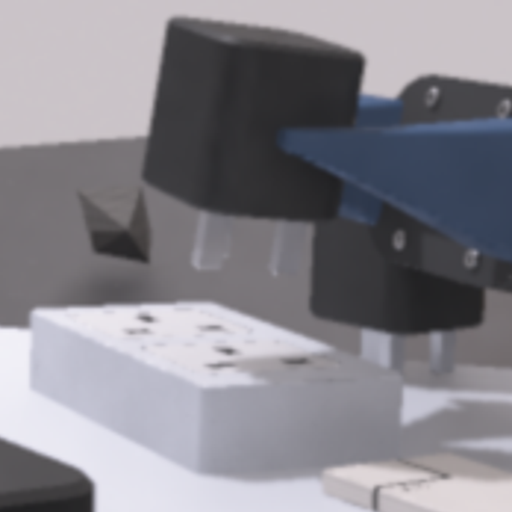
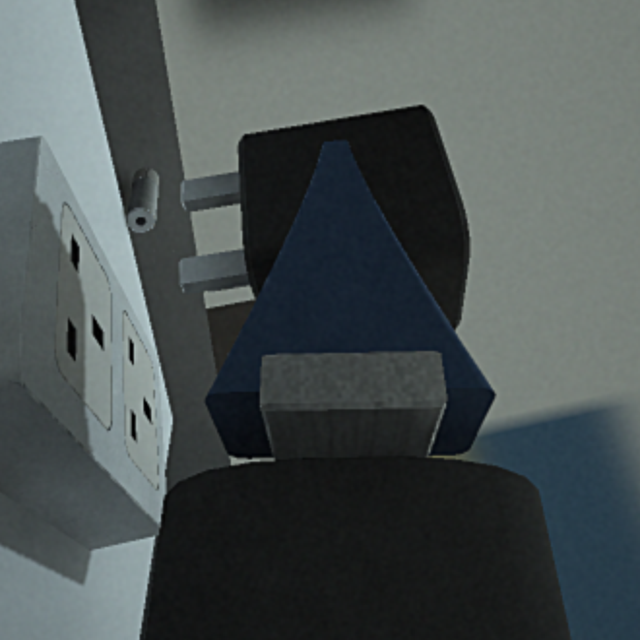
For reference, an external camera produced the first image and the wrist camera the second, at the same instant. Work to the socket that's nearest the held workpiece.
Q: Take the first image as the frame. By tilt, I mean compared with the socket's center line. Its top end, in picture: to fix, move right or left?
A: left
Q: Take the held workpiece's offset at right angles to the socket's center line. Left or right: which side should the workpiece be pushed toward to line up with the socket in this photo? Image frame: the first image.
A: right
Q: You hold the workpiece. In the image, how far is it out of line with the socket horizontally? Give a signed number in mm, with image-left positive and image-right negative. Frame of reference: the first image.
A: +4.6 mm
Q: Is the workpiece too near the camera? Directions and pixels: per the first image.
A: Yes
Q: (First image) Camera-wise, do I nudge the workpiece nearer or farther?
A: farther
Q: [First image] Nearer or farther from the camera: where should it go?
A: farther
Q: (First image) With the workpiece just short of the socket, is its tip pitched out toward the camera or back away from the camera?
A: Back away from the camera
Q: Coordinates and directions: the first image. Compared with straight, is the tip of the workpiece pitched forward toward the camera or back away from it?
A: The tip is pitched back away from the camera.
